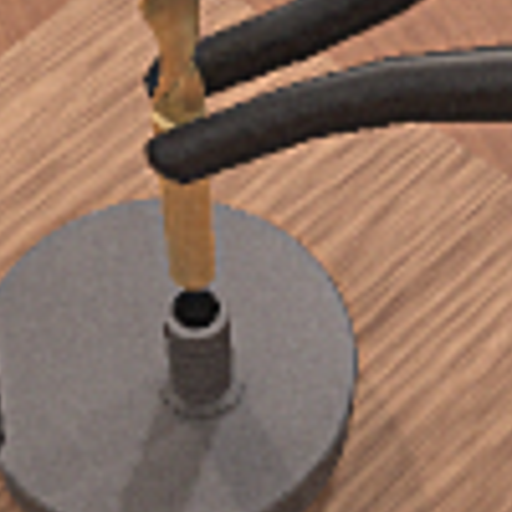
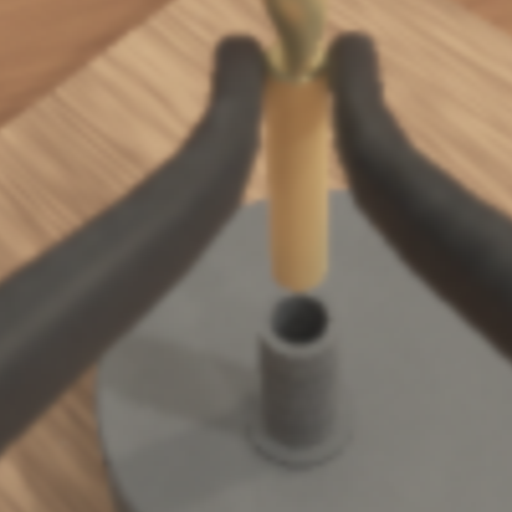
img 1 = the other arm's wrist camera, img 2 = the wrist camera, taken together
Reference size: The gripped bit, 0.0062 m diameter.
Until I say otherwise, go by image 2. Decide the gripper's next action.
It's lined up and straight, so guide it straight in.
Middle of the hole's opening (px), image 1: [195, 308]
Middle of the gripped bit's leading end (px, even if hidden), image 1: [192, 272]
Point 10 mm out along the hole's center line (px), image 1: [192, 270]
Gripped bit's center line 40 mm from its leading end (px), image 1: [175, 74]
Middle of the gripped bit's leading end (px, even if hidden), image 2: [298, 270]
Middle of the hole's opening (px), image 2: [299, 319]
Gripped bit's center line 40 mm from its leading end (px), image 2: [295, 17]
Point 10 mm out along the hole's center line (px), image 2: [298, 268]
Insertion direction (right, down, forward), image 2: [0.00, 0.70, 0.72]
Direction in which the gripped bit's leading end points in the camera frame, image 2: [0.00, 0.70, 0.72]
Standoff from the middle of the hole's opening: 9.6 mm
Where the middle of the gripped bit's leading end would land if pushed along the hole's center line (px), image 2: [299, 319]
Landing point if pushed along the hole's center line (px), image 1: [195, 308]
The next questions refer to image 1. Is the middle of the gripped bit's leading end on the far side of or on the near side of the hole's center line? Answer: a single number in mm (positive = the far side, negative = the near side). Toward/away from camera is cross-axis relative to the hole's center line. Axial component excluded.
0.0
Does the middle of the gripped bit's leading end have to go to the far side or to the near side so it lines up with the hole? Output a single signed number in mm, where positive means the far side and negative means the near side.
0.0
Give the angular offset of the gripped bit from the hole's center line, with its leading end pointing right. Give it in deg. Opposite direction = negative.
0
